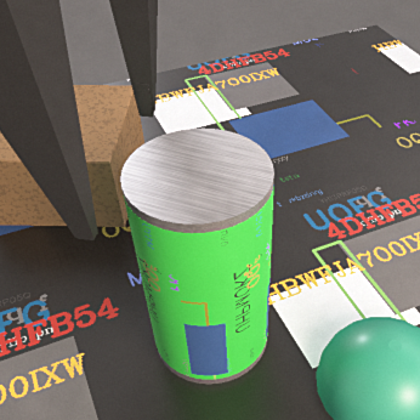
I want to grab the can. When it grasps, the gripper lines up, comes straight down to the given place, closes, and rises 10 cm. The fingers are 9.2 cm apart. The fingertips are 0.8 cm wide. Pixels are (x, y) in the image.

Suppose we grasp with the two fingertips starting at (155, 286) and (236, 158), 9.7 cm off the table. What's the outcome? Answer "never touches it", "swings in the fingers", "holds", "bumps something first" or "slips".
holds
